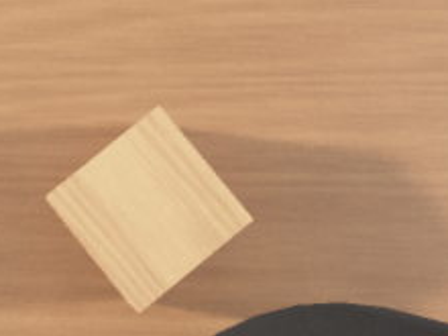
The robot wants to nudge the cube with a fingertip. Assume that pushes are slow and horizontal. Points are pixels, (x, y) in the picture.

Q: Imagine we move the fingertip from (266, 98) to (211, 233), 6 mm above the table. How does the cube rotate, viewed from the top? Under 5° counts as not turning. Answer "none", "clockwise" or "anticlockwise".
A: clockwise
